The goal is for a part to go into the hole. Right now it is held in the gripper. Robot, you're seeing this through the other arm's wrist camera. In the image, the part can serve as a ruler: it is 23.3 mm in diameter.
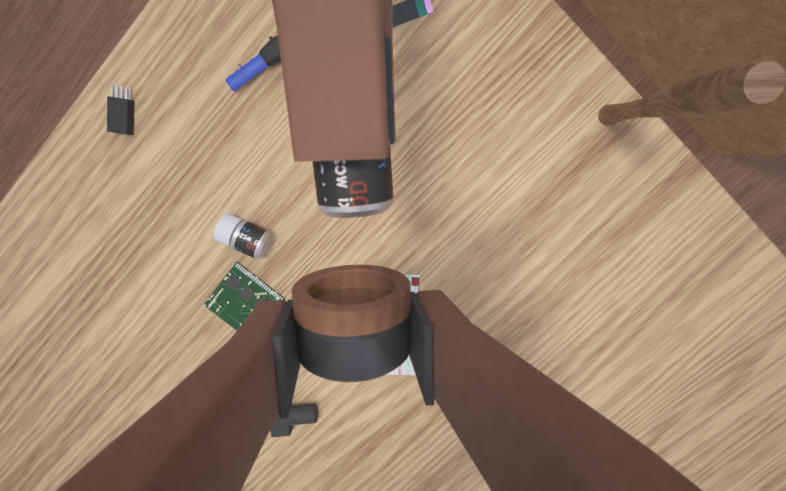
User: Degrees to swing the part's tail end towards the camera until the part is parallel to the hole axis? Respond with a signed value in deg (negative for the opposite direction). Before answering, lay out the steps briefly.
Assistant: If it were straight, the part would be seen about 77° from end-on
It's seen about 79° from end-on
Its tail end leans 79 - 77 = 2° farther from the camera, so its leading end points closer to the camera
Answer: +2
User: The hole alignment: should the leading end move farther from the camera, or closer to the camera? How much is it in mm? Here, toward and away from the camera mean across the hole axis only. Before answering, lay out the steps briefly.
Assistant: Leading end at (356, 211), hole at (351, 284)
Gap along the axis ≈ 23.1 mm
Pushed straight in, it lands at (359, 280)
Its miss has a component of 4.3 px farther from the camera
Scale that way ≈ 1.19 px/mm
Offset = 4.3 / 1.19 = 3.6 mm
Answer: closer, 3.6 mm
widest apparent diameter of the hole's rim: 85 px
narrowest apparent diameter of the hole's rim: 33 px
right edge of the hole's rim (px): (393, 282)
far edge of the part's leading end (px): (356, 205)
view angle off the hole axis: 67 degrees
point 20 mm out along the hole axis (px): (348, 223)
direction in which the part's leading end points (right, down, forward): [0.07, 0.96, 0.27]
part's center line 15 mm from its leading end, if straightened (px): (354, 162)
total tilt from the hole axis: 4 degrees
